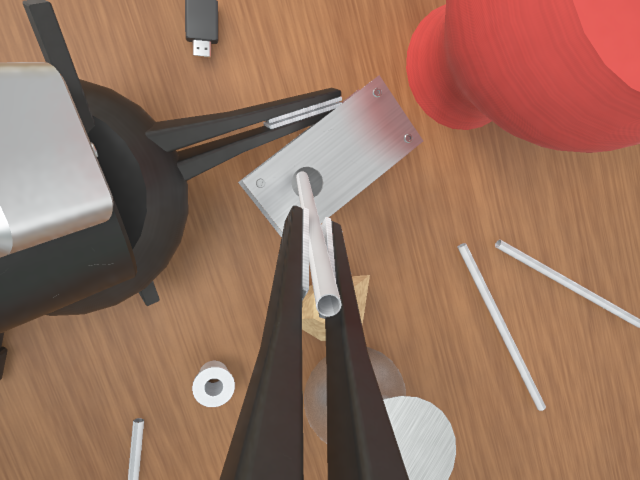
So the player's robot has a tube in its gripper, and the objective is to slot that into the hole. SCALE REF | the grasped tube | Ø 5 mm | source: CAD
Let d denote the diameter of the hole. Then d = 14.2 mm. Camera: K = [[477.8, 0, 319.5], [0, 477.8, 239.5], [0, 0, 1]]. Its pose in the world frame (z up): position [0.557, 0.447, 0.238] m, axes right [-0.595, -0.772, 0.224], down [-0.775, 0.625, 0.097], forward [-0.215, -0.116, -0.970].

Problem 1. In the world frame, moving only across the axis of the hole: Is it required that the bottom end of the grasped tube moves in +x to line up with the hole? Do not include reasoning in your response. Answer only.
no
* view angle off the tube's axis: 13 degrees
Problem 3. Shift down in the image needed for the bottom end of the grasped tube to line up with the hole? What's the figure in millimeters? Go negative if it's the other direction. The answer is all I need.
2.1
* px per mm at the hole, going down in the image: 2.3
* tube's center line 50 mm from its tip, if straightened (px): [332, 172]
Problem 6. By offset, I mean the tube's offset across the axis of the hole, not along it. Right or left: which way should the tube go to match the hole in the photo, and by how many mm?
Right, 4.3 mm
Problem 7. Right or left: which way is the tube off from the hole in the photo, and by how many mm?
Left, 4.3 mm
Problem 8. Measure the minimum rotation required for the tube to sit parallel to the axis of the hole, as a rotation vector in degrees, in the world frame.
[15, 7, 0]
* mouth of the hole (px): [307, 182]
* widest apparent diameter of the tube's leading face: 12 px
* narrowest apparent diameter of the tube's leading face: 12 px
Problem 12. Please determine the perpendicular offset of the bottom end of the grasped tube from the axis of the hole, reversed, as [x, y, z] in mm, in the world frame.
[-4.3, -2.1, 0.0]
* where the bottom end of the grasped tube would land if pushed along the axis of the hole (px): [297, 178]
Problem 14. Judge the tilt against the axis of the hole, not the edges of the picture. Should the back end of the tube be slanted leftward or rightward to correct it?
It should be slanted rightward.
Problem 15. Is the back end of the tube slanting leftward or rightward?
It slants leftward.
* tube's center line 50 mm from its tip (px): [309, 212]
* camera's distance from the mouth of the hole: 21.1 cm
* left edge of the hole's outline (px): [291, 182]
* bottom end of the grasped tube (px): [302, 177]
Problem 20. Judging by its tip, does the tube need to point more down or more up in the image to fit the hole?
down
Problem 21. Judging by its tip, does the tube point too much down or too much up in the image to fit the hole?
up
